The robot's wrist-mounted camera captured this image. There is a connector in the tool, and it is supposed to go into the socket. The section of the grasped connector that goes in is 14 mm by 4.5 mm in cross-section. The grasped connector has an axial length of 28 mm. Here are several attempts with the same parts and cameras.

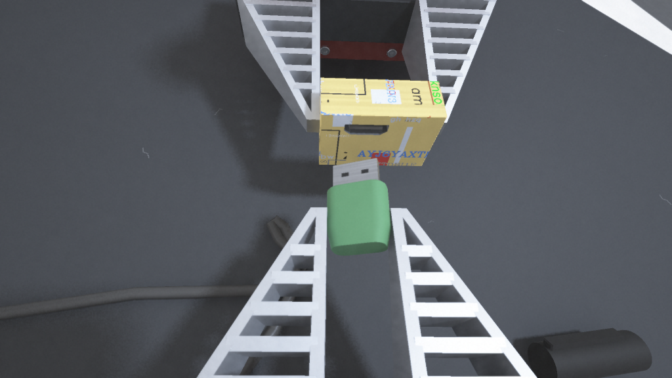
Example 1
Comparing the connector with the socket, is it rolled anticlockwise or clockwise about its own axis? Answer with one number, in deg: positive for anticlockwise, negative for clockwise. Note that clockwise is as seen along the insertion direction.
22
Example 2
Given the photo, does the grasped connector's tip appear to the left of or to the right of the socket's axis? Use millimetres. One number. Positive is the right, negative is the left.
-4
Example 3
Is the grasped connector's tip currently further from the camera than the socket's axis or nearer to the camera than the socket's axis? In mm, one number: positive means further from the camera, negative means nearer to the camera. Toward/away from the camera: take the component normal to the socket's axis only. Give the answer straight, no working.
0

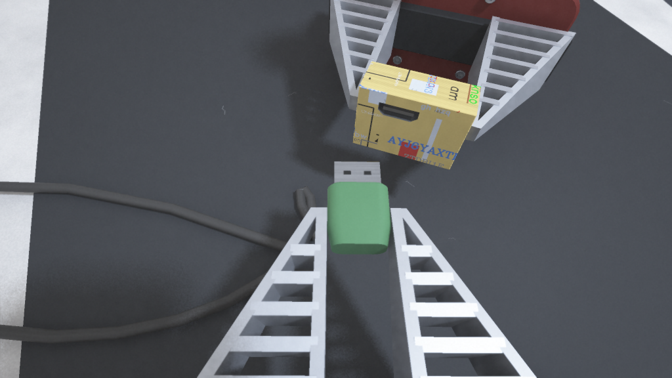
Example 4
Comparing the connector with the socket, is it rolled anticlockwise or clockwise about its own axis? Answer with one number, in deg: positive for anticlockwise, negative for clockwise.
0
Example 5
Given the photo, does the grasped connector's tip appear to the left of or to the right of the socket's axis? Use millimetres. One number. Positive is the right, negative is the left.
-7
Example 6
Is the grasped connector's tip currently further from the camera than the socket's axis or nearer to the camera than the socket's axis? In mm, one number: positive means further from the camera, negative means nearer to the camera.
1

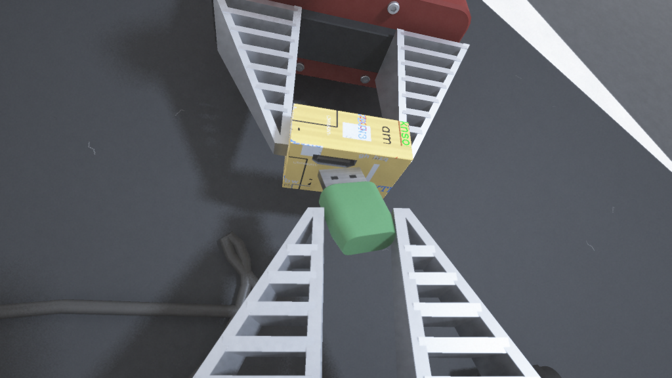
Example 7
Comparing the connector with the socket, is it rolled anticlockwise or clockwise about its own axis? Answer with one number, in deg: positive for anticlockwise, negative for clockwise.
-1
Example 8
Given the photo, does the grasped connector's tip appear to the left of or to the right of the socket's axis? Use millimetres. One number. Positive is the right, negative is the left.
1
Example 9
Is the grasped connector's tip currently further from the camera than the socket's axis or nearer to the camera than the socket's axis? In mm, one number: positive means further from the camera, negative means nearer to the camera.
-1

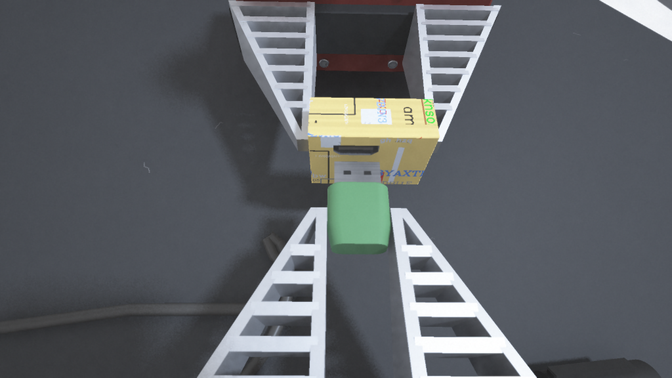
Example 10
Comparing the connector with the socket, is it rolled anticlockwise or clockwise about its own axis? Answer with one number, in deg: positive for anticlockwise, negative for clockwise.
0
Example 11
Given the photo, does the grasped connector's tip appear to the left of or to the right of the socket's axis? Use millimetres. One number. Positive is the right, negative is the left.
0
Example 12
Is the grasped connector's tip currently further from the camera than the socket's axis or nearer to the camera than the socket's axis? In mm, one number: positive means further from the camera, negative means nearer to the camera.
0

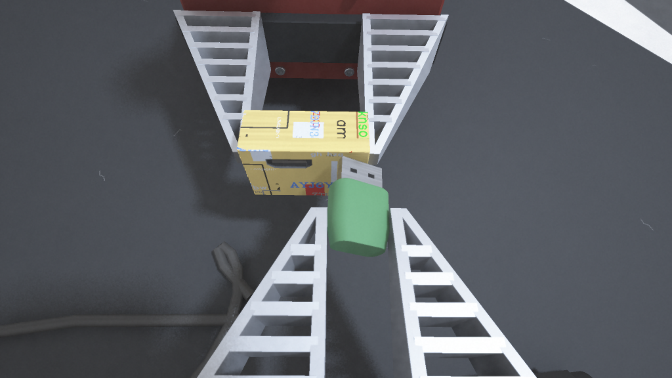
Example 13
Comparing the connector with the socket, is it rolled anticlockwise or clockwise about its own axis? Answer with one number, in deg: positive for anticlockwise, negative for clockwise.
-25
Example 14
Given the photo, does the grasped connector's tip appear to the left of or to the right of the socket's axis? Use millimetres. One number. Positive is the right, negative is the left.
22
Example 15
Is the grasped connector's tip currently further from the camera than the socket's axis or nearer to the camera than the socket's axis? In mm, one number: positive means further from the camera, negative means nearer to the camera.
-2

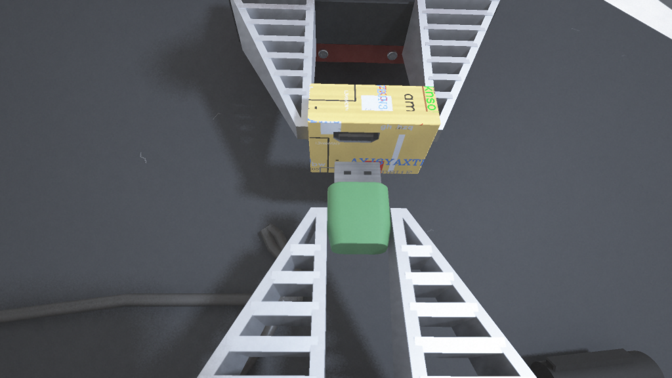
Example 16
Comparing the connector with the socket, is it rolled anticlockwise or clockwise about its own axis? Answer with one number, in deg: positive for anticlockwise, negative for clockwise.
1
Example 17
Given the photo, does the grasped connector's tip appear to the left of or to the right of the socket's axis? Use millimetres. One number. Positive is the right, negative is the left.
0
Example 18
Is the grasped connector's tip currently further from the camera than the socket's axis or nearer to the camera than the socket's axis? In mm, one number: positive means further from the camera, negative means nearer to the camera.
3

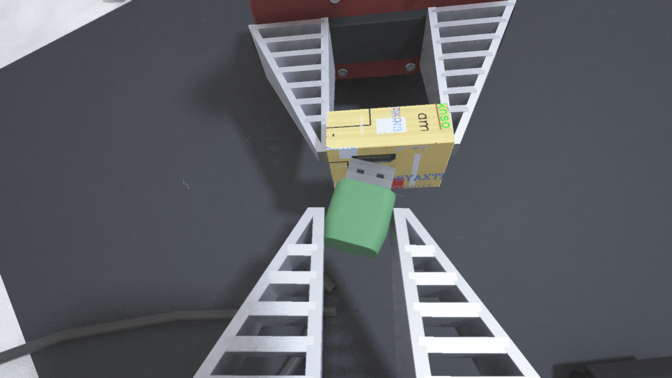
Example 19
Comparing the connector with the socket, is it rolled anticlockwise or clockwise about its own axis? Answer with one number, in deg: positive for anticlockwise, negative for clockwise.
-4
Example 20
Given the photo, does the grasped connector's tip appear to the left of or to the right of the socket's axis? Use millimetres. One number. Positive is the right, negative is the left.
0
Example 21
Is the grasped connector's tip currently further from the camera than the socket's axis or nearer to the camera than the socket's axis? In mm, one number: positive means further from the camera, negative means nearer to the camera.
-5

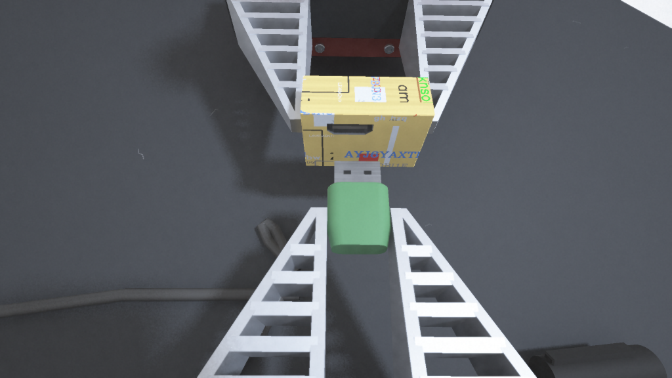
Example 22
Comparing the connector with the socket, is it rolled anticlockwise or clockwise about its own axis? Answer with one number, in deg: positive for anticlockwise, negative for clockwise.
0
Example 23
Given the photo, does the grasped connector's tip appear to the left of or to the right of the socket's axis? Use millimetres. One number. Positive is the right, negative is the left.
2
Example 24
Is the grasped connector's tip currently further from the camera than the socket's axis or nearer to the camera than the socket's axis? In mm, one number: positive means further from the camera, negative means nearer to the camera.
4
